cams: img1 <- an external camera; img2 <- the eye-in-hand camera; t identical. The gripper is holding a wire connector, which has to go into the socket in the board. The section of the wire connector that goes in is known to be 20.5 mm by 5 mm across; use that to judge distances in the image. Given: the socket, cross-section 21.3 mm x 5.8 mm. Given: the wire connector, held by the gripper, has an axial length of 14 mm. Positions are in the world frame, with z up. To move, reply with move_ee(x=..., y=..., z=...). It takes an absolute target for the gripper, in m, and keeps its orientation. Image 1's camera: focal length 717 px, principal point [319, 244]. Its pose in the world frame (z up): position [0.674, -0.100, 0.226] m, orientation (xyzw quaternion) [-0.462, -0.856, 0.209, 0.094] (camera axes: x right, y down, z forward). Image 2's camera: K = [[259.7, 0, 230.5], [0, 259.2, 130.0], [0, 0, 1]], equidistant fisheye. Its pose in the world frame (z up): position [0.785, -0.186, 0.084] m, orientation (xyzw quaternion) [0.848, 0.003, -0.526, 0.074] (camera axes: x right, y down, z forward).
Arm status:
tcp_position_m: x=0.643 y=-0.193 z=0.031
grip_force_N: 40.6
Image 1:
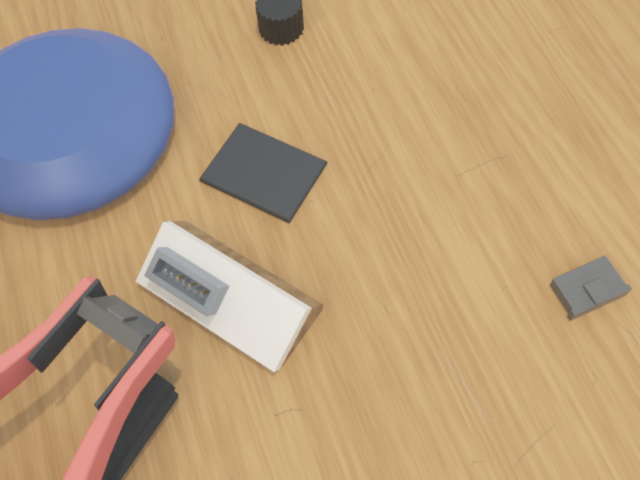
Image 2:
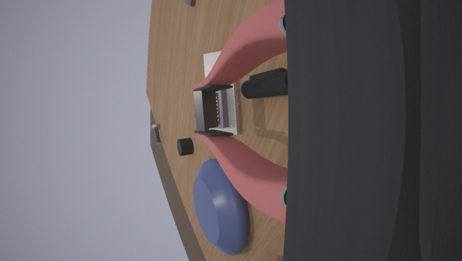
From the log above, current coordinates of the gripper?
x=0.643 y=-0.193 z=0.031

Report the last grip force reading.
40.6 N

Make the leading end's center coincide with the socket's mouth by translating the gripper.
move_ee(x=0.624, y=-0.194, z=0.022)
